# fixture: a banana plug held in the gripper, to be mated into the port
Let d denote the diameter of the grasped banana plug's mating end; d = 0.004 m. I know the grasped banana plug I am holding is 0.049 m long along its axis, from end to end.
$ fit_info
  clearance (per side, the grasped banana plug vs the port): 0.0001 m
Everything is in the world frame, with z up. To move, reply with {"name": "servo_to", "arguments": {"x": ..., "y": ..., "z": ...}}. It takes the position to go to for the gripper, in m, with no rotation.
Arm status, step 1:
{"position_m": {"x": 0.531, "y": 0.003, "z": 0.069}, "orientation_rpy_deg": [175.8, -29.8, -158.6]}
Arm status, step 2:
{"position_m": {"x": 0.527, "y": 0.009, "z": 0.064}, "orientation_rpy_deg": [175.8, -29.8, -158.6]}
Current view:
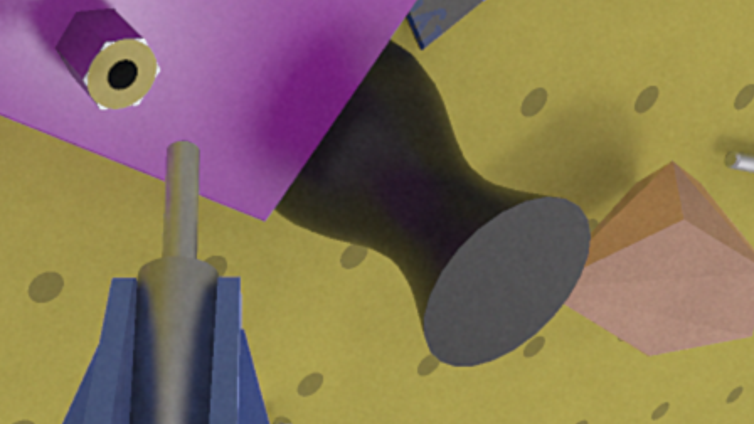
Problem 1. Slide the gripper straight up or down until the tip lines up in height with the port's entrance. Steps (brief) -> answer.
Now at {"x": 0.527, "y": 0.009, "z": 0.064}
Move by {"x": 0.000, "y": 0.000, "z": -0.013}
x: 0.527 + 0.000 = 0.527
y: 0.009 + 0.000 = 0.009
z: 0.064 - 0.013 = 0.051
Final answer: {"name": "servo_to", "arguments": {"x": 0.527, "y": 0.009, "z": 0.051}}
